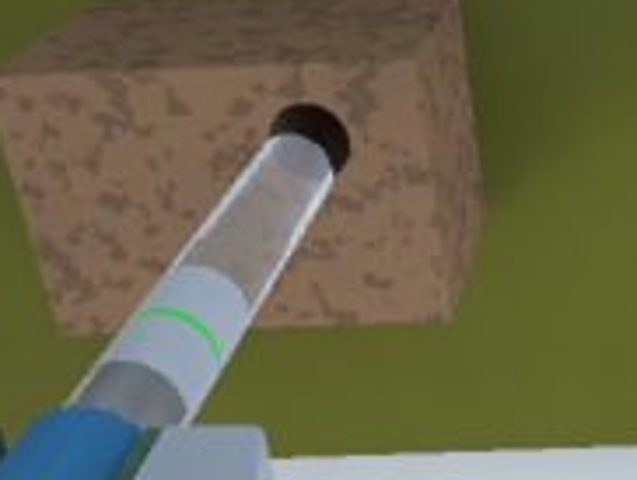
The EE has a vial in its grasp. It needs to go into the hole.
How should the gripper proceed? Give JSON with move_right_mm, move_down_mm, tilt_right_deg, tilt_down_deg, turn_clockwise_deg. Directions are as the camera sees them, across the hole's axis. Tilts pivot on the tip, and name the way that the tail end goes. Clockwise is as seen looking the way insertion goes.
{"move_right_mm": -0.6, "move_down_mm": -0.1, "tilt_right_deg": 0, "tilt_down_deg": 0, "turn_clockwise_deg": 0}
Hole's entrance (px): [310, 142]
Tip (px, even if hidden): [296, 168]
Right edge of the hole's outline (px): [350, 142]
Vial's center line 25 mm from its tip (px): [250, 235]
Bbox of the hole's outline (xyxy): [269, 102, 350, 180]
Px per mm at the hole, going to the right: 6.6
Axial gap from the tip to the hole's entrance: 11 mm
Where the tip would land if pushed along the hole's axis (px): [313, 142]
